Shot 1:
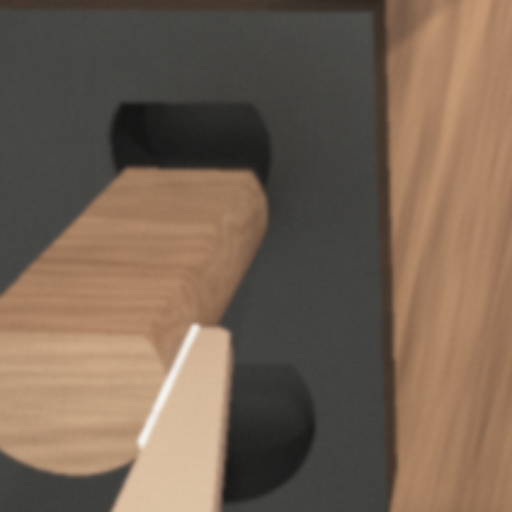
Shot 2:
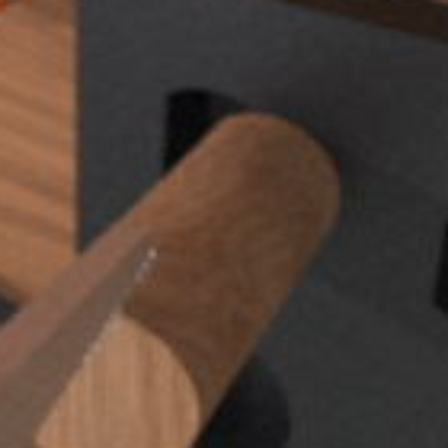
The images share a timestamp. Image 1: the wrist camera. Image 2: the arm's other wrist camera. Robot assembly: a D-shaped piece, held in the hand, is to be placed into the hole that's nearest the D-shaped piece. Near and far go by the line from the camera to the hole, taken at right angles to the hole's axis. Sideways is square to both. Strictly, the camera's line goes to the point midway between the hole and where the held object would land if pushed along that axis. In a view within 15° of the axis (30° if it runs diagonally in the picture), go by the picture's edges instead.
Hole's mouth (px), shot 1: (189, 150)
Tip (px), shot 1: (192, 209)
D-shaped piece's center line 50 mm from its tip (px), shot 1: (85, 354)
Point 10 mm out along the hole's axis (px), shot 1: (172, 168)
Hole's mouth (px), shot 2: (209, 165)
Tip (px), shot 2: (263, 185)
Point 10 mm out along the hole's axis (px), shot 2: (183, 191)
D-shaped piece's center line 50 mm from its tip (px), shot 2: (123, 355)
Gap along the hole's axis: 0.002 m
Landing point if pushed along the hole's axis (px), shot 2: (267, 180)
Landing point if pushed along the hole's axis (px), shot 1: (194, 206)
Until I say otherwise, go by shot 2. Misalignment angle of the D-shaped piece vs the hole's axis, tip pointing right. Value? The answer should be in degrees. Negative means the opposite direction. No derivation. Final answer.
-1
